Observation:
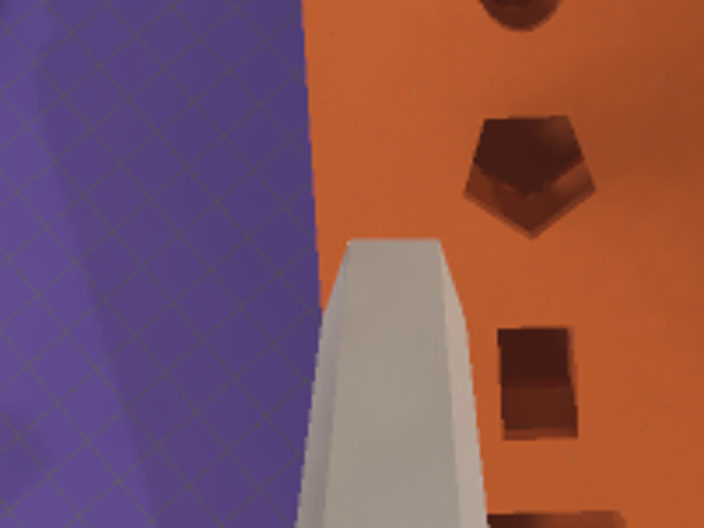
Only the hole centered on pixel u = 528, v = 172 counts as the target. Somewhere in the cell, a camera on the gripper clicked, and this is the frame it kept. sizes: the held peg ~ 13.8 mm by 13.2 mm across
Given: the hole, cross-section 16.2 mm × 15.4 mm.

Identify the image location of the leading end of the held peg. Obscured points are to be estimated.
[394, 296]
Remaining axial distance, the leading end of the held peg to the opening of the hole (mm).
Can't tell exactly from nearly end-on: about 34 to 55 mm. A look from the side would help.
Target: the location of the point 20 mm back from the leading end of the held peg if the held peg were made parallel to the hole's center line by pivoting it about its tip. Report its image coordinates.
[383, 374]
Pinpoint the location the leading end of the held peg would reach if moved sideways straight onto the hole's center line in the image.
[543, 287]
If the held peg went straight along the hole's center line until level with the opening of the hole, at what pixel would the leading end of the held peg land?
[409, 180]
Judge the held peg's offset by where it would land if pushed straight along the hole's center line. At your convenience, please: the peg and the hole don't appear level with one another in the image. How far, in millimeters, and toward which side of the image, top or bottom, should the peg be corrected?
Toward the top, 1 mm
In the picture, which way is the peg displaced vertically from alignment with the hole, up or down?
Down
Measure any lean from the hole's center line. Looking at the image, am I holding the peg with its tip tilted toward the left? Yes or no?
Yes
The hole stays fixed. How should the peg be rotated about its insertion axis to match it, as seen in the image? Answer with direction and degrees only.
counterclockwise 3.6 degrees
